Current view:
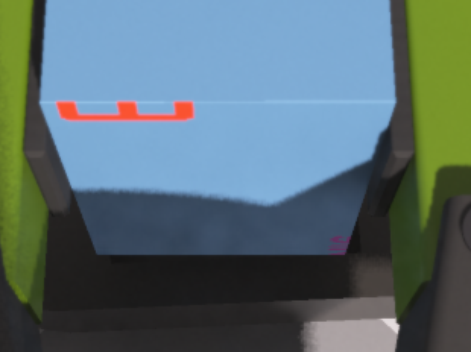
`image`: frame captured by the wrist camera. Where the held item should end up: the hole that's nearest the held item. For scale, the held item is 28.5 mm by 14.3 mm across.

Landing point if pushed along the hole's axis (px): [220, 217]
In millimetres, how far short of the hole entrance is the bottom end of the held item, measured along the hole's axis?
Hard to tell when looking along the axis: roughly 6 to 24 mm. A look from the side would settle it.
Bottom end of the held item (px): [220, 194]
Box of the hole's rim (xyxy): [109, 121, 361, 263]
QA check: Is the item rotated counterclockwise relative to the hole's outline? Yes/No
No
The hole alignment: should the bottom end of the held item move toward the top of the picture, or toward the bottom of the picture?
Up
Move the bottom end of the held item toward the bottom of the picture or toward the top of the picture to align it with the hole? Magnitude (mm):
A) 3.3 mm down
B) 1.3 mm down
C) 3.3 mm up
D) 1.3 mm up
C
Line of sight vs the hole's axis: 14°
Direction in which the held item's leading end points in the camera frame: [0.01, 0.44, 0.90]
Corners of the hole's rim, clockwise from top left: [109, 131], [349, 121], [361, 252], [110, 263]
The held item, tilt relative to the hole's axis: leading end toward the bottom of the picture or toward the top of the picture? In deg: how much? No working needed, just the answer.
Down, 2°
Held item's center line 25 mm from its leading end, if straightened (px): [220, 134]
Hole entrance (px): [232, 191]
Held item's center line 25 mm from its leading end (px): [219, 124]
